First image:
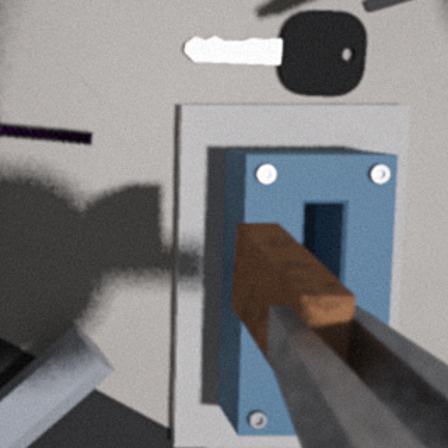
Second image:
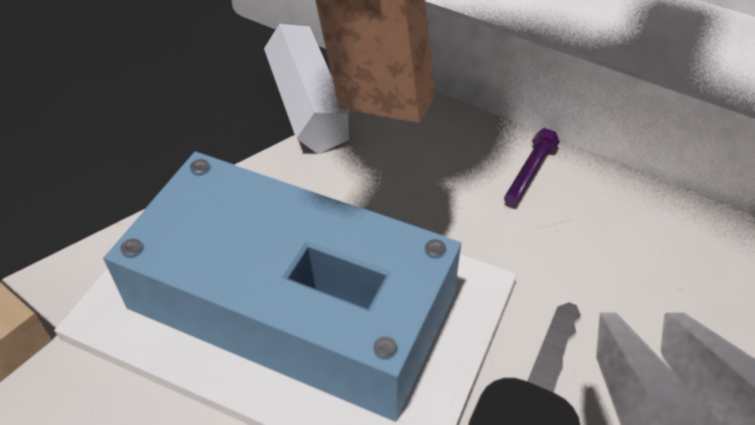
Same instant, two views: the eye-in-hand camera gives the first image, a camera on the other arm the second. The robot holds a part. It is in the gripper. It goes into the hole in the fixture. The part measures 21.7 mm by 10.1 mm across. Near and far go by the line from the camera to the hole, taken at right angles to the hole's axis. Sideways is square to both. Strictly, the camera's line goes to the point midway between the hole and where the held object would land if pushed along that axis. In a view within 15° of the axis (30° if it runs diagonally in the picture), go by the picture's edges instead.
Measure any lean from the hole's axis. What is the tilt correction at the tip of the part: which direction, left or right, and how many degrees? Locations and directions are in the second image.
Left, 7°
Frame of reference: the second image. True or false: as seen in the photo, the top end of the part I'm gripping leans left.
True
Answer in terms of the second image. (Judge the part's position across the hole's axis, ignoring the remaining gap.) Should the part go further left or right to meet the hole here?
left
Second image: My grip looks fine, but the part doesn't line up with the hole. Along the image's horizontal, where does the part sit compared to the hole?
To the right of it.
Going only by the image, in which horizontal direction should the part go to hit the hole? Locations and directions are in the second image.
Leftward
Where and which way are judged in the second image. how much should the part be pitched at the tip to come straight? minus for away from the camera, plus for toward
-4°
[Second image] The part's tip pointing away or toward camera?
toward
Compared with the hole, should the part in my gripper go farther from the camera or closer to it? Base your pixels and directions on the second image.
It should go closer to the camera.
